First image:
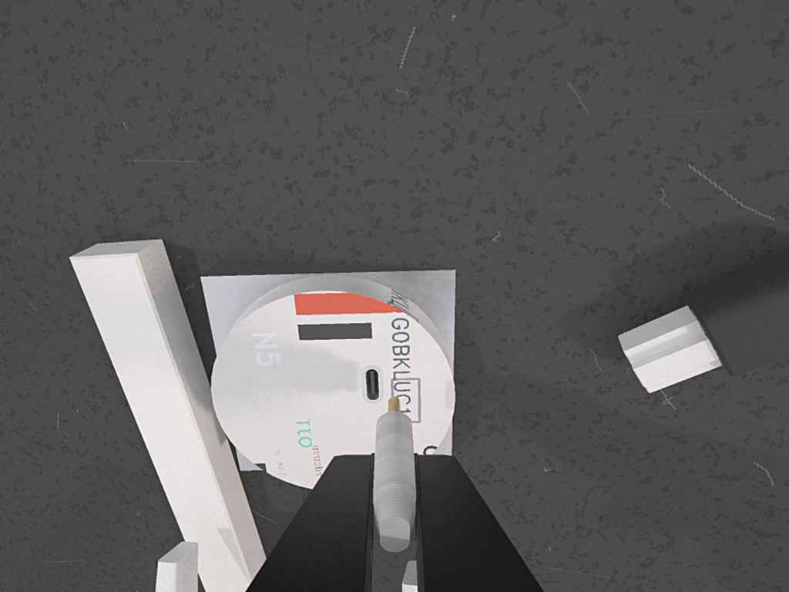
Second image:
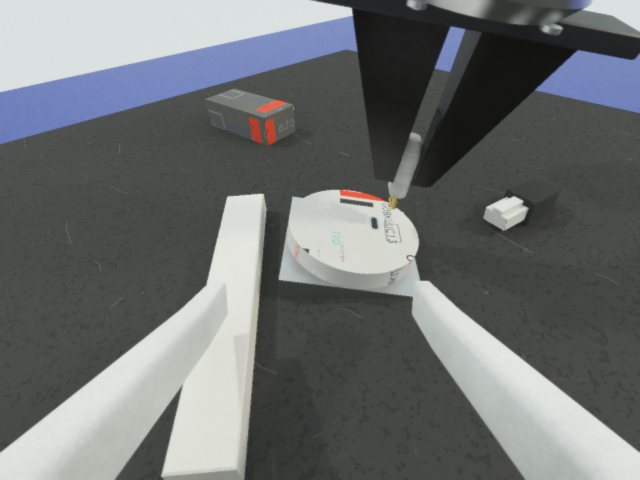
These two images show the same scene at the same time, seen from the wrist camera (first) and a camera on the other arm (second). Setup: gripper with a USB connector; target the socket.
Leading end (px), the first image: (394, 411)
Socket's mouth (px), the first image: (372, 384)
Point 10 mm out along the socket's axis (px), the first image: (370, 411)
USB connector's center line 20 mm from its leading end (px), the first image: (394, 481)
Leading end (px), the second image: (391, 204)
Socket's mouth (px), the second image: (374, 223)
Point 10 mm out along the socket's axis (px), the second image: (379, 205)
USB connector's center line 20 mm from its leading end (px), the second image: (405, 163)
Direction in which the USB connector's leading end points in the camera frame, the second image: [-0.15, 0.75, 0.64]
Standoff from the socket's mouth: 11 mm
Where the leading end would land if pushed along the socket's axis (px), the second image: (385, 224)
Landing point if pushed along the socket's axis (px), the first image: (394, 382)
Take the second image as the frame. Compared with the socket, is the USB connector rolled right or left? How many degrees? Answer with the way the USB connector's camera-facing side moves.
2° left
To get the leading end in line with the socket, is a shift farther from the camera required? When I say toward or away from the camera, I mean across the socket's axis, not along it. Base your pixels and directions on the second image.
No
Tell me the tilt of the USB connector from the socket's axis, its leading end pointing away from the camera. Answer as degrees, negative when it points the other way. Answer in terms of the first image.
0
